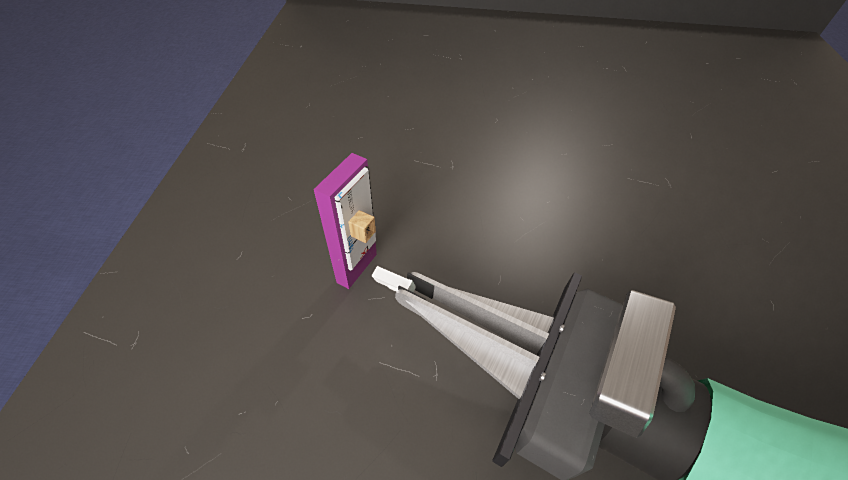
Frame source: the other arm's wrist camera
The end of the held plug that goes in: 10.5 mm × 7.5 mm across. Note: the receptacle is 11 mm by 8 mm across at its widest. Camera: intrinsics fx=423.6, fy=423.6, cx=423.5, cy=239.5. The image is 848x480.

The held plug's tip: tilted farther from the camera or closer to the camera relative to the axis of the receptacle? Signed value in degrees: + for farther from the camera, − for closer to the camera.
+4.7
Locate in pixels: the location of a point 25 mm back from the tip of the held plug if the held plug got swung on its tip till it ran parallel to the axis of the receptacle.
(408, 289)
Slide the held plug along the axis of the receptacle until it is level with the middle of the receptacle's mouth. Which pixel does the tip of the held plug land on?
(362, 266)
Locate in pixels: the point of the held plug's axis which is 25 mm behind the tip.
(408, 287)
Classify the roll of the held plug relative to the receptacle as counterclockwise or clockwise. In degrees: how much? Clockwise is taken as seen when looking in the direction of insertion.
Hard to tell from this view: somewhere between 6.0° clockwise and 24.0° counterclockwise. I'd look again from closer, or from another side.
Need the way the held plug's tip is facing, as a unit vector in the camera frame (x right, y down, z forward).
[-0.87, -0.33, 0.36]
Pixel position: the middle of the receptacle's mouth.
(370, 230)
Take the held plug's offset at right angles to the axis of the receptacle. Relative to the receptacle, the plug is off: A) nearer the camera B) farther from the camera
B
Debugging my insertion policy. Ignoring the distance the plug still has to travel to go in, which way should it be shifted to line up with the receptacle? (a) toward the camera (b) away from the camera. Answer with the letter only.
a
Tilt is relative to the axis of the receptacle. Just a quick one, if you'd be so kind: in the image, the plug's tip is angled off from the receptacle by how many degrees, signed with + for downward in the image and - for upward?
+2.9°
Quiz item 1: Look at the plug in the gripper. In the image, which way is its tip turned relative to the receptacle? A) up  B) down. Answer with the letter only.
B
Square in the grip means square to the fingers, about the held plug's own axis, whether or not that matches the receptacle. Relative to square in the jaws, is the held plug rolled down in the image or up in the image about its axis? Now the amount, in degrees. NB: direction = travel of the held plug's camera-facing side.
Hard to tell from this view: somewhere between 2.0° up and 29.0° down. A closer look or another angle would help.
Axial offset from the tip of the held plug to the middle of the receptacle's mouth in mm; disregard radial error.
11.9 mm
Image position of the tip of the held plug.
(376, 273)
